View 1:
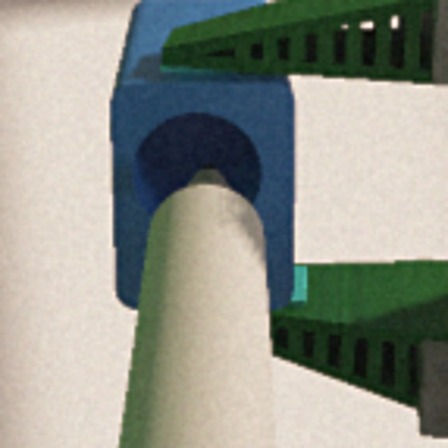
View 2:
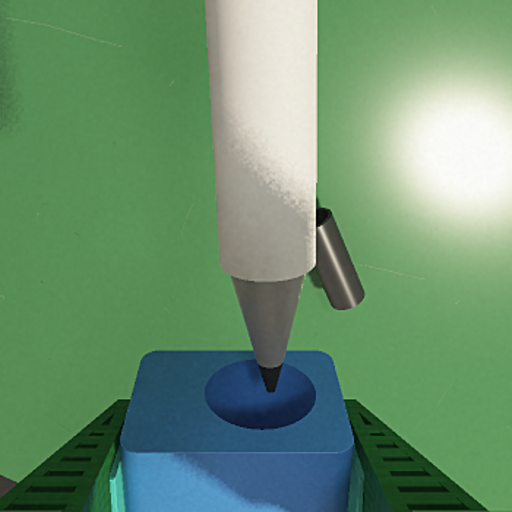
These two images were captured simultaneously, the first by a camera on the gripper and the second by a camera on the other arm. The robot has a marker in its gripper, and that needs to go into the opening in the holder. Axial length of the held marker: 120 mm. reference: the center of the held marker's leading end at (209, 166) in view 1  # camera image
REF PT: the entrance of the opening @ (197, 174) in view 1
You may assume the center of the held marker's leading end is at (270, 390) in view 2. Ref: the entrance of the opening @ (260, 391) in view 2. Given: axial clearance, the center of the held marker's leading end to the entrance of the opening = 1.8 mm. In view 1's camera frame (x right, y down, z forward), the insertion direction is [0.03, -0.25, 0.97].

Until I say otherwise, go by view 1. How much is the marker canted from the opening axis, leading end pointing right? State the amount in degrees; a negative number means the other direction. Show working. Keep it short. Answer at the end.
Leading end at (209, 166)
50 mm back along its center line: (203, 310)
If it were straight, that would be at (211, 296)
The difference has a component of 8.7 px left
At about 7.49 px/mm, that's 8.7 / 7.49 = 1.2 mm
Its tail end leans asin(1.2 / 50) = 1° that way, so its leading end points right
Answer: 1
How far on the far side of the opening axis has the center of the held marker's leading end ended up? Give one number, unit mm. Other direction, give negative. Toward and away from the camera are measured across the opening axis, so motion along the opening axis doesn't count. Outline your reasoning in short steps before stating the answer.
View 1: leading end at (209, 166), opening at (197, 174)
View 2: leading end at (270, 390), opening at (260, 391)
Let g be the gap along the axis, d the offset away from view 1's camera, and s the offset to the right in view 1
s ≈ 2.1 mm
In view 1 it looks -1.3 mm out along the axis: 0.35 g + 0.94 d - 0.01 s = -1.3
In view 2 it looks 0.2 mm out along the axis: 0.79 g - 0.03 d - 0.61 s = 0.2
Solving: g = 1.8 mm, d = -2.0 mm
Answer: -2.0
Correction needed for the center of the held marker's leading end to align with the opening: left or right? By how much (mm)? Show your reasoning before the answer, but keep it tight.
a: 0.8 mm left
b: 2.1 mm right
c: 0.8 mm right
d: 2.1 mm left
Leading end at (209, 166), opening at (197, 174)
Gap along the axis ≈ 1.8 mm
Pushed straight in, it lands at (209, 163)
Its miss has a component of 12.2 px right
Scale that way ≈ 5.75 px/mm
Offset = 12.2 / 5.75 = 2.1 mm
Answer: d
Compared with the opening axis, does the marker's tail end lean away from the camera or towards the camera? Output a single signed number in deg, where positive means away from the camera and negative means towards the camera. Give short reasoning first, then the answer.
Leading end at (209, 166)
50 mm back along its center line: (203, 310)
If it were straight, that would be at (211, 296)
The difference has a component of 14.5 px away from the camera
At about 6.86 px/mm, that's 14.5 / 6.86 = 2.1 mm
Its tail end leans asin(2.1 / 50) = 2° that way, so its leading end points towards the camera
Answer: 2
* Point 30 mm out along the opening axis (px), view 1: (196, 244)
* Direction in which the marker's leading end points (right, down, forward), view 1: [0.05, -0.29, 0.96]
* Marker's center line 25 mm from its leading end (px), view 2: (267, 275)
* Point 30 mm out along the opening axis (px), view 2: (262, 256)
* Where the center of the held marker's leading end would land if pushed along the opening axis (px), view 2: (270, 398)
